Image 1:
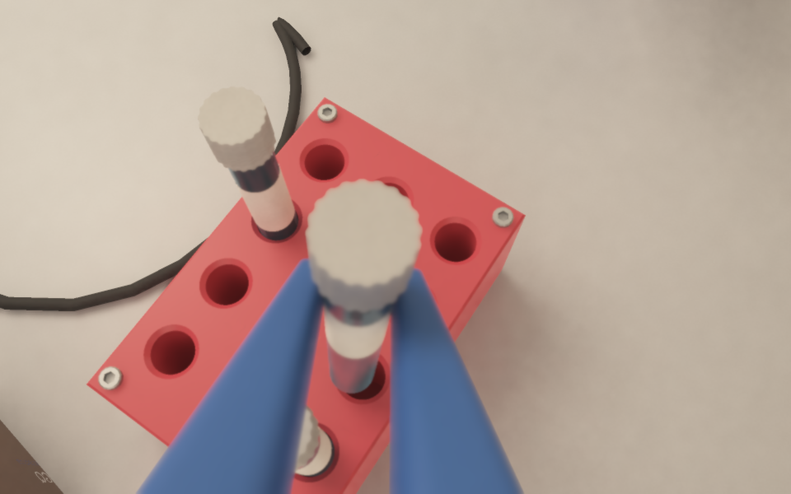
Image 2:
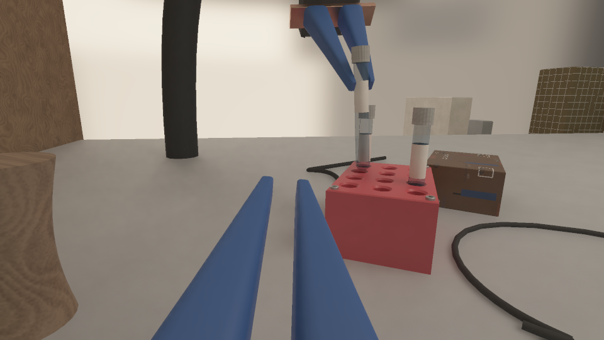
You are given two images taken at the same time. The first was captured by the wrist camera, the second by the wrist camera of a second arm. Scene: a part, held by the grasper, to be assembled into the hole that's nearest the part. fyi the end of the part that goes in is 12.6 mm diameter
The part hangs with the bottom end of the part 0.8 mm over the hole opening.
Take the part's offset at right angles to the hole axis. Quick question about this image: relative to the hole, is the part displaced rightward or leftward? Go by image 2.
It's displaced rightward.
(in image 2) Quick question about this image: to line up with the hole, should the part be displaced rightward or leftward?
It should be displaced leftward.
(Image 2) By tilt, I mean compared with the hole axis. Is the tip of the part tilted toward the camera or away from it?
away
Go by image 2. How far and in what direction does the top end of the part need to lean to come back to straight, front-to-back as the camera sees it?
2° away from the camera
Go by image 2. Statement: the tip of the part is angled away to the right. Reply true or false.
true
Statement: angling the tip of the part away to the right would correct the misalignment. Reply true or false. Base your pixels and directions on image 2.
false
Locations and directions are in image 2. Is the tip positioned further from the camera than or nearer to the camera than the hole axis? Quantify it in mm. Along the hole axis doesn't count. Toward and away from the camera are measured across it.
1.1 mm further
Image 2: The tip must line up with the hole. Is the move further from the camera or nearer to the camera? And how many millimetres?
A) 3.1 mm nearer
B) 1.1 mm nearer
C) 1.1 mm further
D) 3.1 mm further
B
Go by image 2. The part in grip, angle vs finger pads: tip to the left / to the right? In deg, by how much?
0°
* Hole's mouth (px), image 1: [362, 375]
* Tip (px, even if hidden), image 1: [351, 374]
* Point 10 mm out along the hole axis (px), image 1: [360, 369]
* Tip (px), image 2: [362, 170]
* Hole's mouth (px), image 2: [359, 171]
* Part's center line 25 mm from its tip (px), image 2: [362, 144]
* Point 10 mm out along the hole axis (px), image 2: [360, 160]
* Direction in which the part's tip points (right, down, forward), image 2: [0.07, 0.97, 0.25]
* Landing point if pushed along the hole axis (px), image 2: [362, 171]
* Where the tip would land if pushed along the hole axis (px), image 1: [351, 374]
